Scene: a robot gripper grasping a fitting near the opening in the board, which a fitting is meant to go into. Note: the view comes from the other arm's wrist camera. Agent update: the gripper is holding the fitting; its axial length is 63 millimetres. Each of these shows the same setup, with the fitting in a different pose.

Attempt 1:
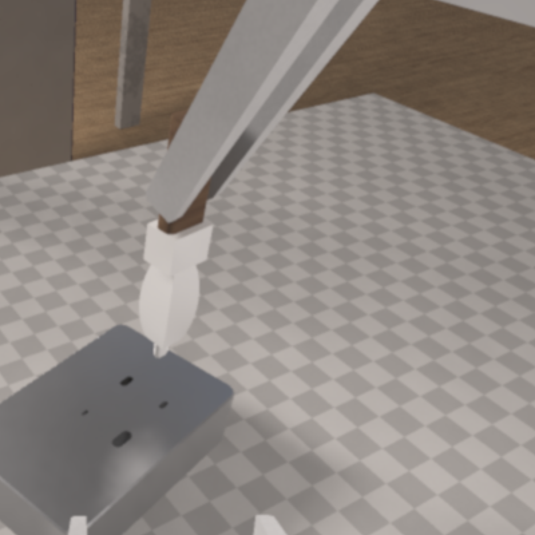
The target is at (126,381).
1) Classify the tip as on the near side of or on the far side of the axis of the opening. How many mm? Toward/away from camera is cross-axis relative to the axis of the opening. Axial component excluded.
5 mm to the near side
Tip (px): (160,354)
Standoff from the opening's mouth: 16 mm

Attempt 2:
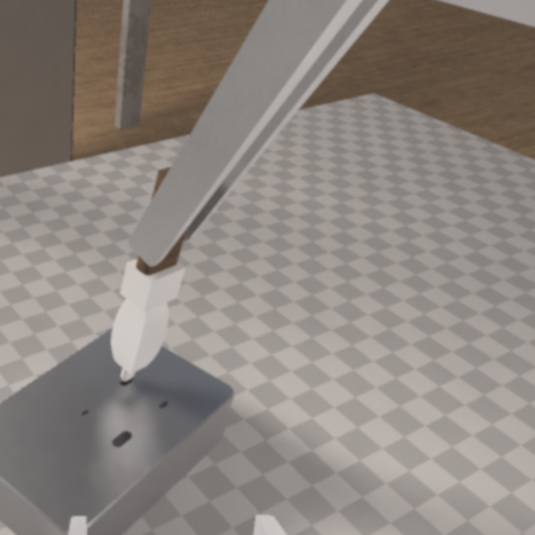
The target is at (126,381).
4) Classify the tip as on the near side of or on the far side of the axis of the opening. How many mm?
0 mm
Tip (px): (126,378)
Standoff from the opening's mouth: 1 mm

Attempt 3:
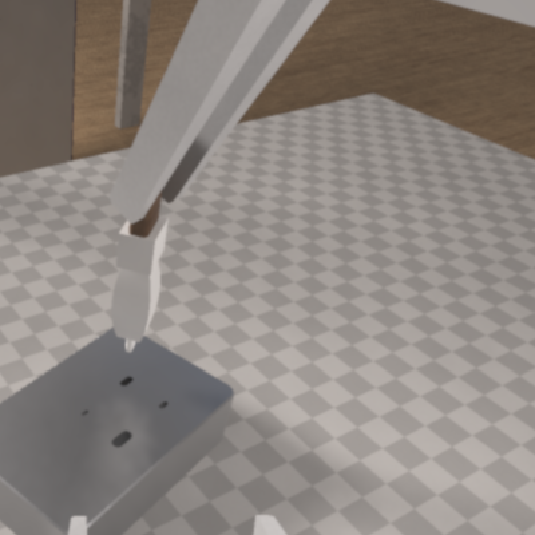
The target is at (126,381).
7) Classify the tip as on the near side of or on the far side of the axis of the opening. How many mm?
2 mm to the far side
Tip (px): (130,348)
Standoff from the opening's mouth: 10 mm

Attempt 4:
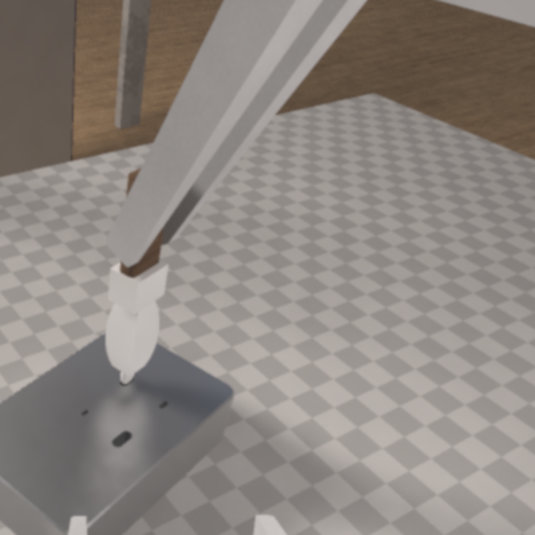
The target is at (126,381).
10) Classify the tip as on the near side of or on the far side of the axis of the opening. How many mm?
0 mm
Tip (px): (126,380)
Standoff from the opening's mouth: 0 mm

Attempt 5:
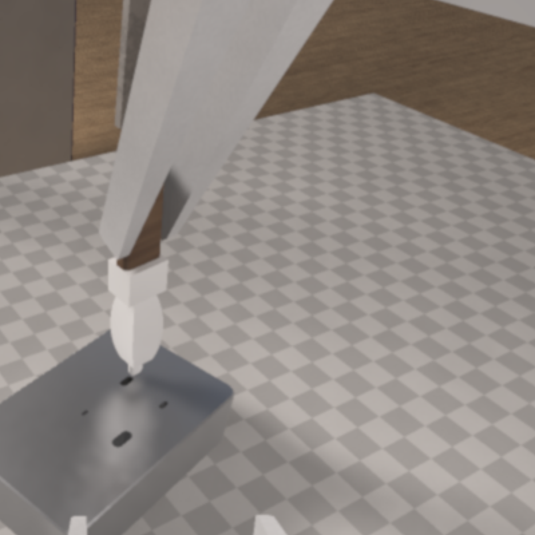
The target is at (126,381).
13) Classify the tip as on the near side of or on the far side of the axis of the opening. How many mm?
3 mm to the far side
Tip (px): (135,372)
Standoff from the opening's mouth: 1 mm
